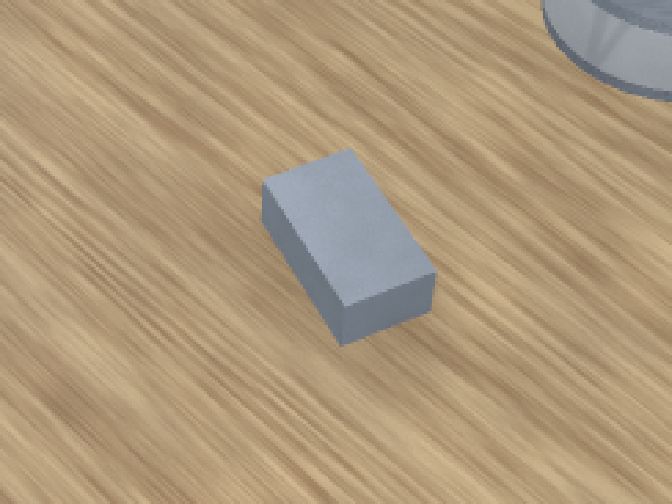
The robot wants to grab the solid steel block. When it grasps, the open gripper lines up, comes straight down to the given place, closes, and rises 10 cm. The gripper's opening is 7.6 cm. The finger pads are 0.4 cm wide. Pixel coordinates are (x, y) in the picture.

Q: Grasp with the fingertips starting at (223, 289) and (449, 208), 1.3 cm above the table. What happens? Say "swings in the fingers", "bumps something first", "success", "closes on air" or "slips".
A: success
